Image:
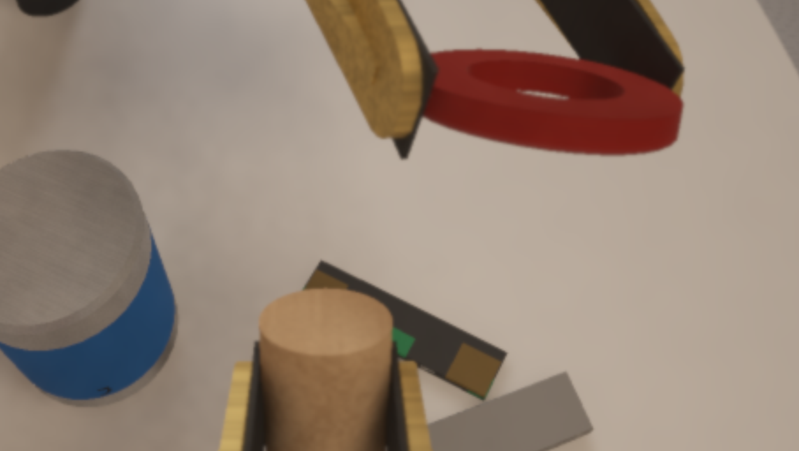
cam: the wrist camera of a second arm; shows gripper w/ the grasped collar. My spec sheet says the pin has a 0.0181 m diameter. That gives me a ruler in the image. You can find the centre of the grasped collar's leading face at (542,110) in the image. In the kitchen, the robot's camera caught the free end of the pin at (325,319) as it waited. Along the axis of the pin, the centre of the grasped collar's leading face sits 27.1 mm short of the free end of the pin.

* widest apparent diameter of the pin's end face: 133 px
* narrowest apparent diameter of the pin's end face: 67 px
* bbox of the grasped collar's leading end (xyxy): [404, 77, 677, 156]
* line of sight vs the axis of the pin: 60°
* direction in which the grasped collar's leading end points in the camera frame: [-0.02, 0.84, 0.55]
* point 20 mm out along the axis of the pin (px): (325,179)
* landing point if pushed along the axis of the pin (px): (521,287)
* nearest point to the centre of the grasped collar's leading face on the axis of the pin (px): (325,125)
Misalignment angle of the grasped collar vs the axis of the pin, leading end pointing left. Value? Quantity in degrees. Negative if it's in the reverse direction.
1
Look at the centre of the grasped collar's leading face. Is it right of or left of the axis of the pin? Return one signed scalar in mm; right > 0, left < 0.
27.5
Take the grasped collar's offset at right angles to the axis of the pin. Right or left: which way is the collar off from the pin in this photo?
It's off to the right.
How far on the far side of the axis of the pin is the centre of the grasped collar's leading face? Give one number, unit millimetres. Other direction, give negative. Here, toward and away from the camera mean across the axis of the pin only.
13.9
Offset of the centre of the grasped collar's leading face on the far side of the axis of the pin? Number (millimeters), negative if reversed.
13.9
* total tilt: 1°
